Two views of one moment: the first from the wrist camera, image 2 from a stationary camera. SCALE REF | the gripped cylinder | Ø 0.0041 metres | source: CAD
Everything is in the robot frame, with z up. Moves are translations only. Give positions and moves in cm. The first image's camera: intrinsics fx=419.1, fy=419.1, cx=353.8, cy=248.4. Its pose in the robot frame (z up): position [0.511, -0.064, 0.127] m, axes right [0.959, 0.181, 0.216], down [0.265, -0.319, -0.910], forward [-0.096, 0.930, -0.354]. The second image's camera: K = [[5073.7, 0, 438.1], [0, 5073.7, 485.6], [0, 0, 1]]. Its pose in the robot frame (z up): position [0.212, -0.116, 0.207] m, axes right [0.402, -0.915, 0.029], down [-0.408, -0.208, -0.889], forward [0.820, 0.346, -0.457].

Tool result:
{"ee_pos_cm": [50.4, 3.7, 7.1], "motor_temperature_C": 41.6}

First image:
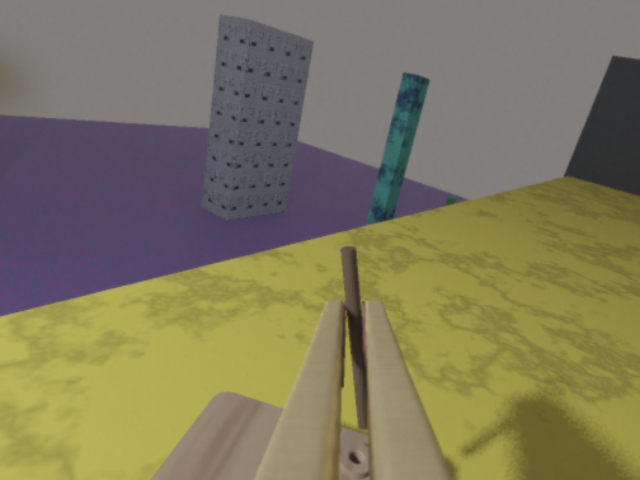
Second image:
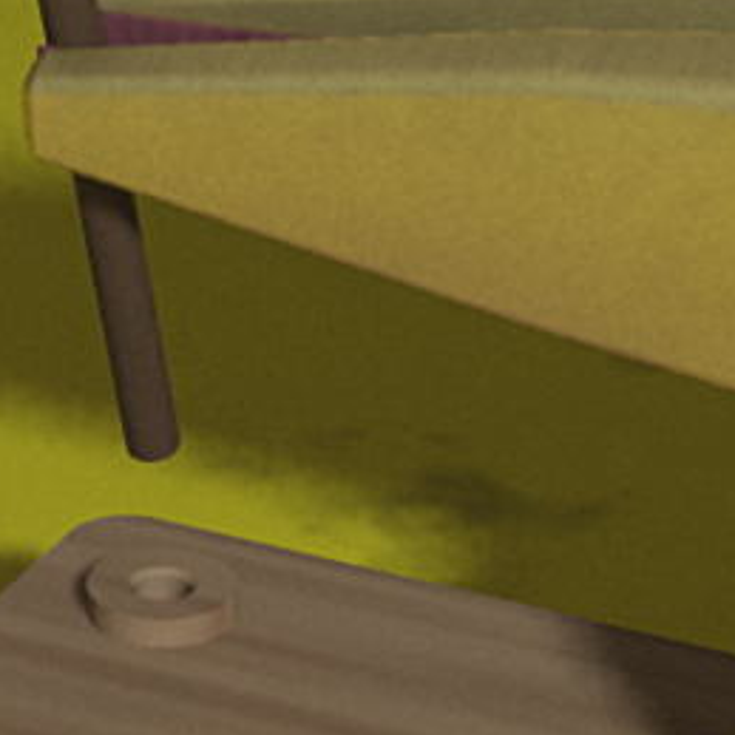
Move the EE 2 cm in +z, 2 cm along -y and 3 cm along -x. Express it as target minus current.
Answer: [-3.0, -2.0, 2.0]
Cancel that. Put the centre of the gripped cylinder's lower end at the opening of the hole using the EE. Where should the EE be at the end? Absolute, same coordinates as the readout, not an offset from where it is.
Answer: [50.4, 3.6, 5.9]
